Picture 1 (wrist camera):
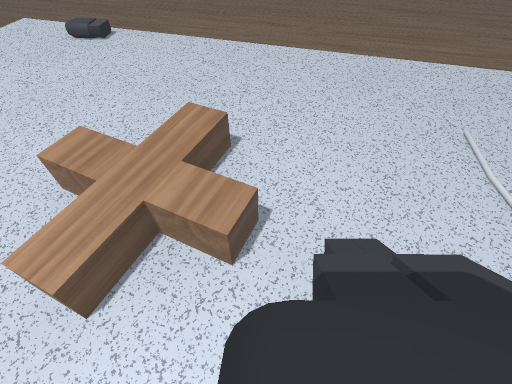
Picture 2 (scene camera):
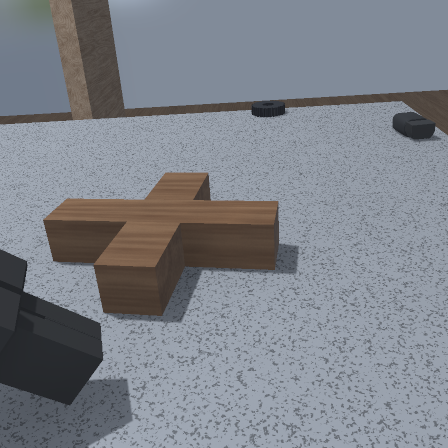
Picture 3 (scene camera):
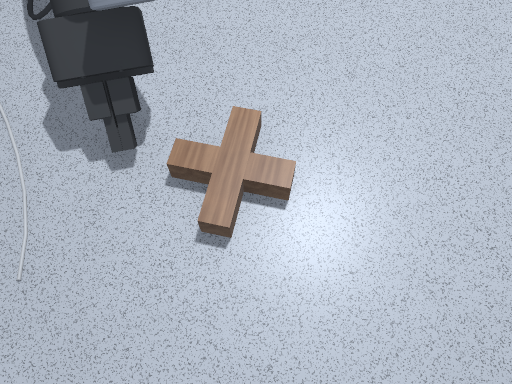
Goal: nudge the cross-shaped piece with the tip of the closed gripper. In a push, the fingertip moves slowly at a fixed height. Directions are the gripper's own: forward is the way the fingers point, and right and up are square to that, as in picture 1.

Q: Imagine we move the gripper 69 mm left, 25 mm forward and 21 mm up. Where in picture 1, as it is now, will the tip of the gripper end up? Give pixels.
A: (198, 203)

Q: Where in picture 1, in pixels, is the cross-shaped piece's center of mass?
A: (148, 188)

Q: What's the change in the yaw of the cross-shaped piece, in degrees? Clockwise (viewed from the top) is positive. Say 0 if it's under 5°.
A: 0
